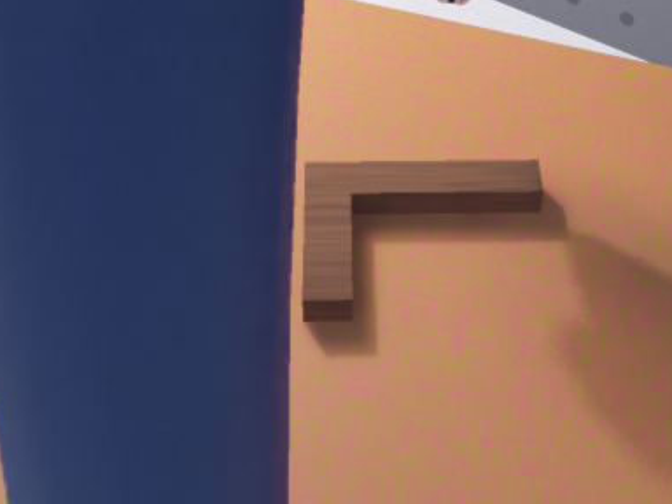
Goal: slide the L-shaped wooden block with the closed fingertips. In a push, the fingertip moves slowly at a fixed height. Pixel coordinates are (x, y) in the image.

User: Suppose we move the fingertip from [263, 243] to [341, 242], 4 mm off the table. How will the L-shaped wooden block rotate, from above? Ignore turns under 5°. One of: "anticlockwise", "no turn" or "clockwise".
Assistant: anticlockwise
